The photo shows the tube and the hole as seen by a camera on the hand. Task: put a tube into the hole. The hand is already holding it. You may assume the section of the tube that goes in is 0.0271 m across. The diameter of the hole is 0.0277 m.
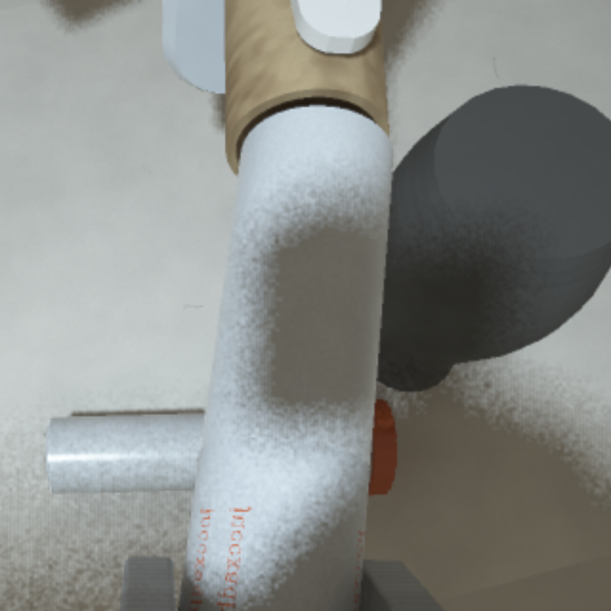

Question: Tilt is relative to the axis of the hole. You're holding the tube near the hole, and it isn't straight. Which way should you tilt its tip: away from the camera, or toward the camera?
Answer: toward
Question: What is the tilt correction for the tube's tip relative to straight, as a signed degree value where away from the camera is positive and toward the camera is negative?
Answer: -2°
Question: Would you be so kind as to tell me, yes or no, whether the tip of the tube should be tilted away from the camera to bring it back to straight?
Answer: No
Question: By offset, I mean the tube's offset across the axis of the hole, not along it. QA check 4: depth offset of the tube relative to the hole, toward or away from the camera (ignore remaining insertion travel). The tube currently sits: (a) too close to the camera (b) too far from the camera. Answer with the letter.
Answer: a
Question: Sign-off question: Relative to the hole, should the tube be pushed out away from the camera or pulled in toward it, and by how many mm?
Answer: Out away from the camera, 9.3 mm
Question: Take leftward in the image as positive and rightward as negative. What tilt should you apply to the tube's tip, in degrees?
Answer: 7°
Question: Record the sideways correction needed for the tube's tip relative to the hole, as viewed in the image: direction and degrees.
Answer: Left, 7°
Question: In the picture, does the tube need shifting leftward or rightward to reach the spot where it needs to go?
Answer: It needs shifting leftward.
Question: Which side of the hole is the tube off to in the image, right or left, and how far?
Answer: Right, 1.8 mm
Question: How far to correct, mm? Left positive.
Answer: 1.8 mm
